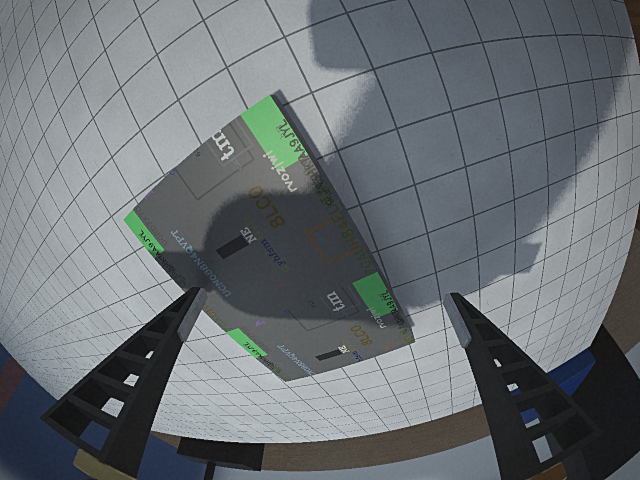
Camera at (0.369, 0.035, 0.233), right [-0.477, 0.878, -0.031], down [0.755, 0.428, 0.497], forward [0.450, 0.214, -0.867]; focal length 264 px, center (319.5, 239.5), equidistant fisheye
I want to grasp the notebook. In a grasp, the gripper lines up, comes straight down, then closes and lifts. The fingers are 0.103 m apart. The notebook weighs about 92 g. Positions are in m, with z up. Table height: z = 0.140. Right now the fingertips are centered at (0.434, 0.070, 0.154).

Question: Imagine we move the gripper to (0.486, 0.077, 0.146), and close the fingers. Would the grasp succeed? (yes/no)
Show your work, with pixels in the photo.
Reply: Open fingertips: (205, 343) and (383, 353)
Their height above the table: 0.006 m
Way in: clear.
The fingers overlap it by 0.005 m from their tips.
They meet a corner or a slope.
That's too steep for friction to hold.
Answer: no

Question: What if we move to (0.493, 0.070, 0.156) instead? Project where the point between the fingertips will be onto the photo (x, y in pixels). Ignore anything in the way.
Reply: (271, 369)

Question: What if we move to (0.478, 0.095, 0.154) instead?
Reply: (325, 366)
